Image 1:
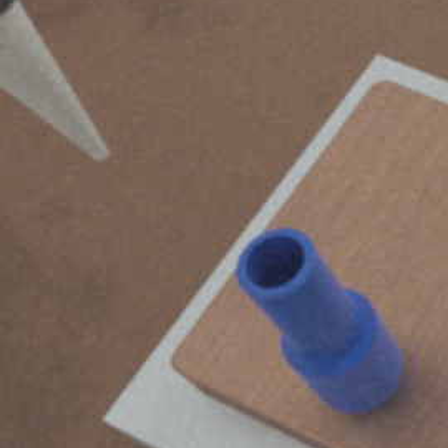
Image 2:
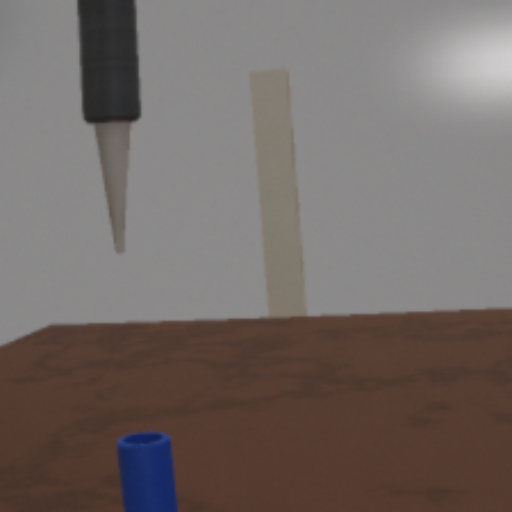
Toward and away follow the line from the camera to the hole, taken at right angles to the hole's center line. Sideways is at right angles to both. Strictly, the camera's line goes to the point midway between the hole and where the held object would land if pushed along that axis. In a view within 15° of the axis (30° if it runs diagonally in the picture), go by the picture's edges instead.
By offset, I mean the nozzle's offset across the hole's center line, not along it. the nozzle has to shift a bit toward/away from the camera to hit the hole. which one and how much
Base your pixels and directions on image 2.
toward, 6.6 mm
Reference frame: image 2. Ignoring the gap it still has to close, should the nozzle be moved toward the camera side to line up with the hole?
Yes
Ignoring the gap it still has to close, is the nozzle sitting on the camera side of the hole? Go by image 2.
No
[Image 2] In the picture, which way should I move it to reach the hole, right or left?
right
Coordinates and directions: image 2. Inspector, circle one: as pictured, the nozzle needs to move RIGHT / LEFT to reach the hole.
Right
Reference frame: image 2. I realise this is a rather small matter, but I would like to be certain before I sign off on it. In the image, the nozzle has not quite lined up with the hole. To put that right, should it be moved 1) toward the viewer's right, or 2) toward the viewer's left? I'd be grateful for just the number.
1
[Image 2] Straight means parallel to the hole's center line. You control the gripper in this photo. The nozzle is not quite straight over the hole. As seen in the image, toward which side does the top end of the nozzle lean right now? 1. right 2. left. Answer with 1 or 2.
1
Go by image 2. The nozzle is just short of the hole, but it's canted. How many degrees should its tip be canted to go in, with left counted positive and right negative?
-2°
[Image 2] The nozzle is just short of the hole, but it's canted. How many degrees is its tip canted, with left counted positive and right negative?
+2°
